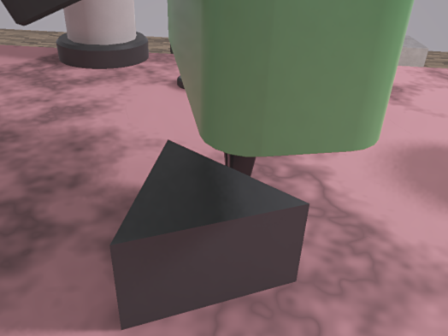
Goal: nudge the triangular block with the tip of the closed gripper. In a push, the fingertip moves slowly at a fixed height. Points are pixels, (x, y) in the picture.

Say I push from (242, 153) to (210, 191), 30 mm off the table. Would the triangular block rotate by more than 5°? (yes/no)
no
